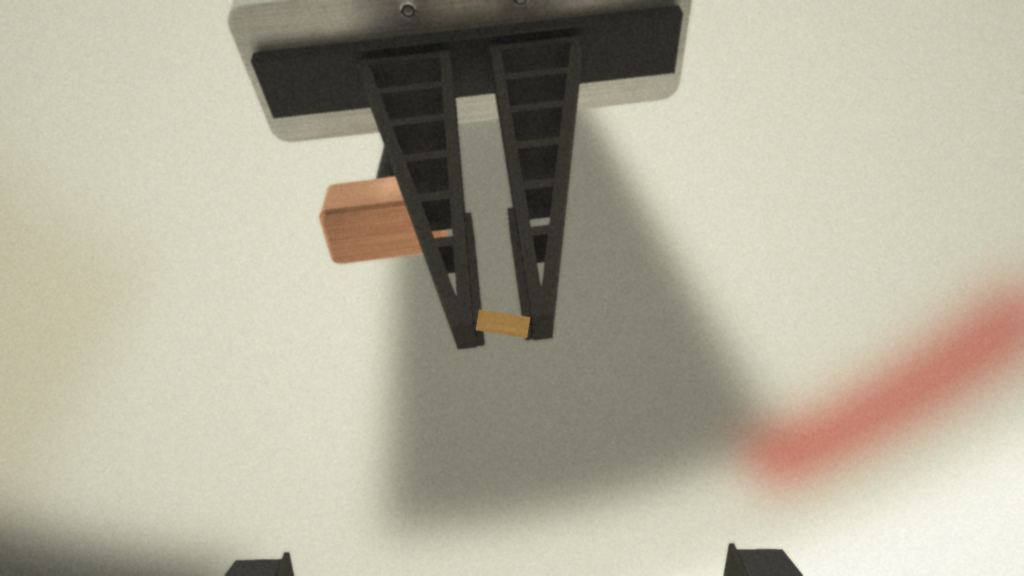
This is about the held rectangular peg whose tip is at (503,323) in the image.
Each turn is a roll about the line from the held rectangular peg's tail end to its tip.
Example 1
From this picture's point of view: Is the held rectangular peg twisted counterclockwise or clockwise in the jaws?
clockwise
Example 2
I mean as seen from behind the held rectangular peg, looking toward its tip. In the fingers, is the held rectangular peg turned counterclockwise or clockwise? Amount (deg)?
15.6° counterclockwise
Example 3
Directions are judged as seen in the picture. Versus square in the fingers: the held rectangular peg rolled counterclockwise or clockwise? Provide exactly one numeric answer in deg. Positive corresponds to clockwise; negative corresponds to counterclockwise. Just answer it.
15.6
